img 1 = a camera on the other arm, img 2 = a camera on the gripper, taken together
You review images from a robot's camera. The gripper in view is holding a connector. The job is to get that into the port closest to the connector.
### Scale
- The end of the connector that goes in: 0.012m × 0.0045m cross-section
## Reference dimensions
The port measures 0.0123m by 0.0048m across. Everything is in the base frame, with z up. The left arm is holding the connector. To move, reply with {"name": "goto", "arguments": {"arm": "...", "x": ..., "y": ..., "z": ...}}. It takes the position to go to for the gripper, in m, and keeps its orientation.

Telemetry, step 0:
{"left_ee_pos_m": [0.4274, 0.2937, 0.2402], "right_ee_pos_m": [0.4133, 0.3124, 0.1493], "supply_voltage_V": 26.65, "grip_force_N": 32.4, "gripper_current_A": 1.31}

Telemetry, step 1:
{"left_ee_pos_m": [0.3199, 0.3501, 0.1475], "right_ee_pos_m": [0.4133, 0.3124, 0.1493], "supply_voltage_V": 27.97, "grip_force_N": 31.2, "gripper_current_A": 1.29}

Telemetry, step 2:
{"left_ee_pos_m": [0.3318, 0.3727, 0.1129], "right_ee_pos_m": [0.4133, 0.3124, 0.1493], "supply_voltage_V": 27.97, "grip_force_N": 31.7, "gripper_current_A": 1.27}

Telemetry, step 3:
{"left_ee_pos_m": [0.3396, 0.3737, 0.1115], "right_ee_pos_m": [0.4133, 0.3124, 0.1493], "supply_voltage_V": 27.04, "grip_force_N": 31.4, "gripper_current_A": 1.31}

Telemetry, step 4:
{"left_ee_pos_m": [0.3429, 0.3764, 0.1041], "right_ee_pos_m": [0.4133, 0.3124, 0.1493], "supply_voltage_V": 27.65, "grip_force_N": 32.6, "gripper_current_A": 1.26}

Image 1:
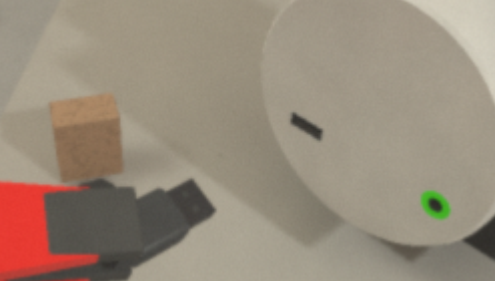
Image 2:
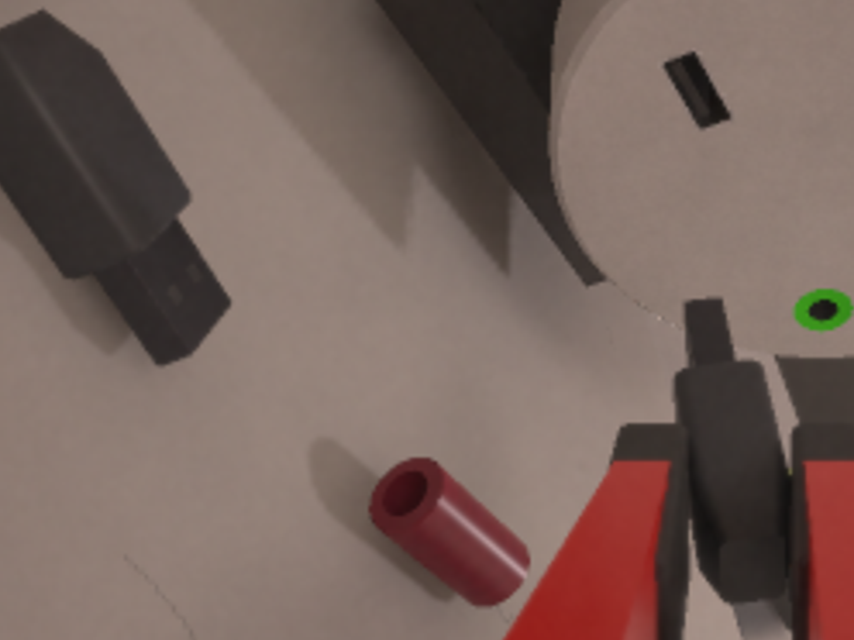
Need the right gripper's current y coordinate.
0.3124

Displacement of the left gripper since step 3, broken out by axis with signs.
[0.0033, 0.0027, -0.0074]

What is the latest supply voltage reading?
27.65 V
